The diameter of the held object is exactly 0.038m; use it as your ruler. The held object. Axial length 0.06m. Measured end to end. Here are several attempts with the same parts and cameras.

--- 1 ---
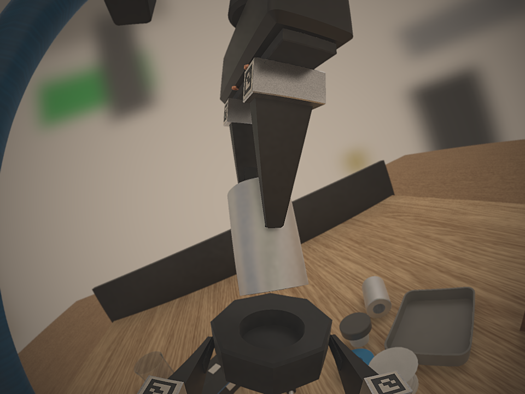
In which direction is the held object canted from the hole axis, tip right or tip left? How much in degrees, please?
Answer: Right, 9°
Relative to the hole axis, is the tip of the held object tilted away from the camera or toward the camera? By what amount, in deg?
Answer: Toward, 30°
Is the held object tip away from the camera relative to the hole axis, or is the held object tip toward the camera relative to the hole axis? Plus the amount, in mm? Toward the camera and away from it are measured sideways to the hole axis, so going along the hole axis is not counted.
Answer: Toward, 3.6 mm

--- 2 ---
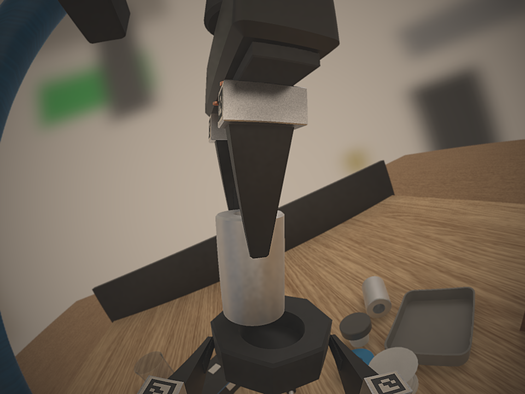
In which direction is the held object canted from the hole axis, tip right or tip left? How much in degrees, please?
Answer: Right, 1°
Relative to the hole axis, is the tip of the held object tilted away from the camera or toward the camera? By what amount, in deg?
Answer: Toward, 2°
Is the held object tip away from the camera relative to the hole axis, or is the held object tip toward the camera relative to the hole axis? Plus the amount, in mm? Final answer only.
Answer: Away, 7.2 mm

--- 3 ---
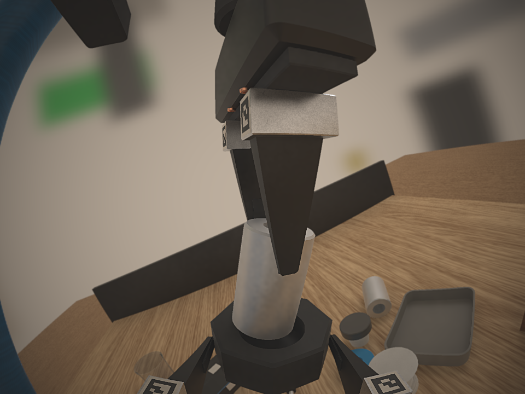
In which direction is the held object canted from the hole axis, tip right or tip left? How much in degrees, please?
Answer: Left, 9°
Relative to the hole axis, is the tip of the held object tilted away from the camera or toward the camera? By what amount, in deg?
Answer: 0°
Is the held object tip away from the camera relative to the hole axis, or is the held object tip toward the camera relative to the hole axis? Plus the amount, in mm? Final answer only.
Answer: Away, 2.5 mm

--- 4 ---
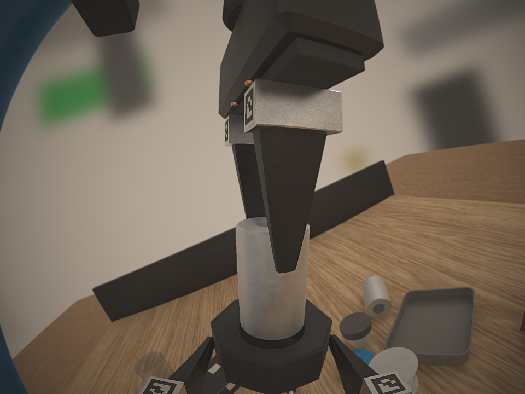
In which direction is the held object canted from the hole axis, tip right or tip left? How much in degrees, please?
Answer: 0°
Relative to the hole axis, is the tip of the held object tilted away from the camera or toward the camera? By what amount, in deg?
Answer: 0°
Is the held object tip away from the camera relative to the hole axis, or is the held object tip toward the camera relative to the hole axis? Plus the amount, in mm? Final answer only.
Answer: Toward, 0.2 mm
